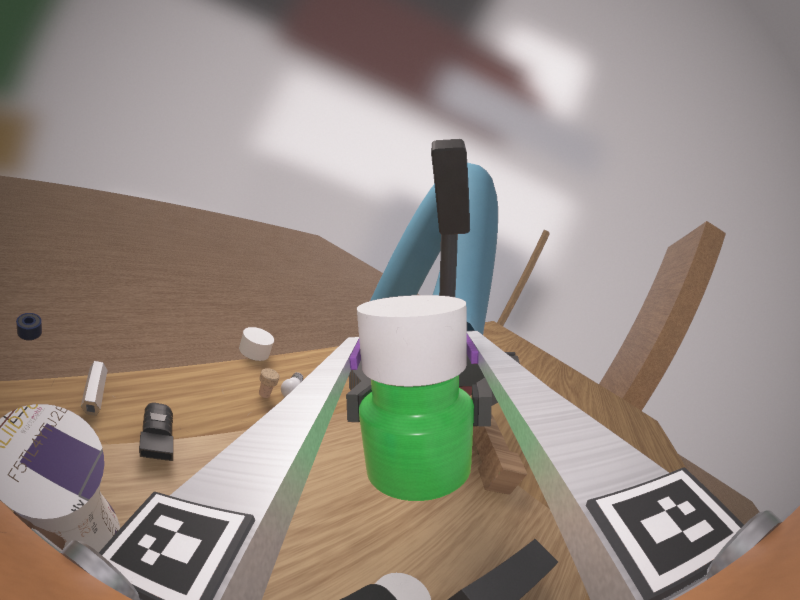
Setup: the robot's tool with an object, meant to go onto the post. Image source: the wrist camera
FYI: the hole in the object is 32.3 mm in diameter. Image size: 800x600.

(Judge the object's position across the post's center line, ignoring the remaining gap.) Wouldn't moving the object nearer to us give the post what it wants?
No
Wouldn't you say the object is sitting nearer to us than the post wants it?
Yes
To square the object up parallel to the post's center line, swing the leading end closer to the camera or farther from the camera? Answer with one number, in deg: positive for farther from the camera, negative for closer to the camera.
0
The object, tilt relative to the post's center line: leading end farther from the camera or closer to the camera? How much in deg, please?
0°
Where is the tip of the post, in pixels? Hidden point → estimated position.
[414, 369]
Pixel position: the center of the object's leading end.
[414, 364]
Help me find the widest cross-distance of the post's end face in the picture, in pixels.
85 px
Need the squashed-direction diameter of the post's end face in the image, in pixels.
32 px
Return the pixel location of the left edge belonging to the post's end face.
[372, 371]
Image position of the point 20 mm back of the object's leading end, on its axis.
[411, 306]
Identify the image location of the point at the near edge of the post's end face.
[415, 387]
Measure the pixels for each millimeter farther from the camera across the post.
1.1
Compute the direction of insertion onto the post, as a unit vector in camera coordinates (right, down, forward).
[0.06, 0.98, 0.17]
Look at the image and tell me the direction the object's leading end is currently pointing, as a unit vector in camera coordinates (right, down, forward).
[0.06, 0.98, 0.17]
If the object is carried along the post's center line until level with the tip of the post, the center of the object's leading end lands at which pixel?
[414, 372]
